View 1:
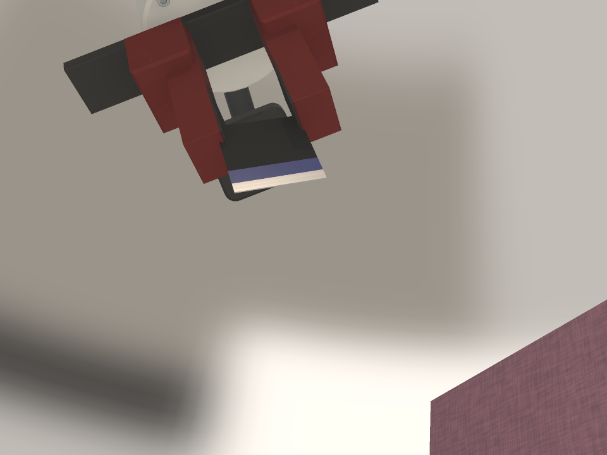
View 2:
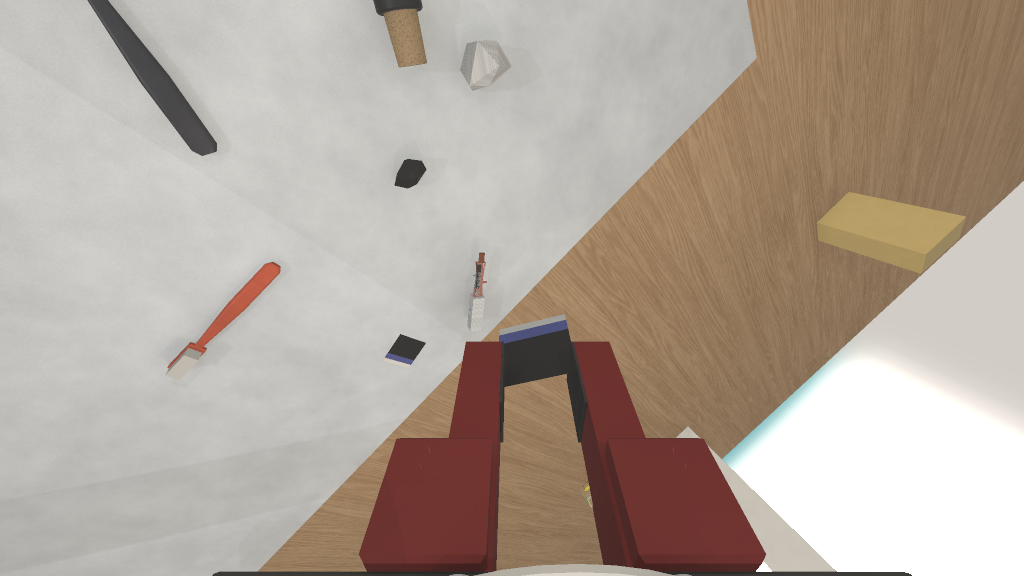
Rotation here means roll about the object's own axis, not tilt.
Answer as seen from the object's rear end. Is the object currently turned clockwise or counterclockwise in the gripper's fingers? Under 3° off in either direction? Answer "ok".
Counterclockwise

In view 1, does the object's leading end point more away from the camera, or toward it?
Toward

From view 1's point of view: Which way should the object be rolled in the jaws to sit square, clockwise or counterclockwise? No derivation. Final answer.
Counterclockwise
